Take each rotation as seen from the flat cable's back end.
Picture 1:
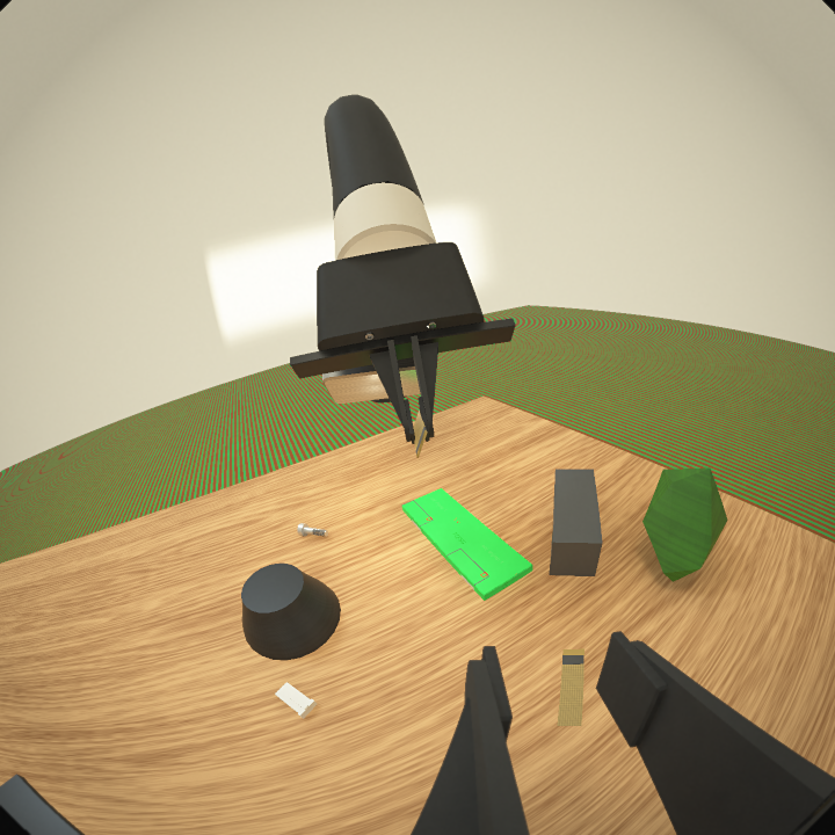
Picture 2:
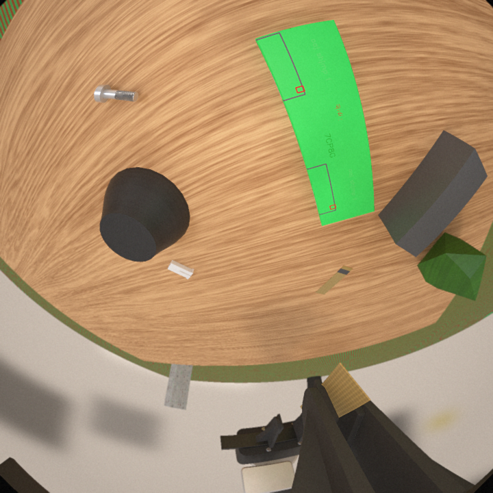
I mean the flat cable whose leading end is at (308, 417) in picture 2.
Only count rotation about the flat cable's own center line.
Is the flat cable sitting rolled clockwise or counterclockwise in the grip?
Counterclockwise
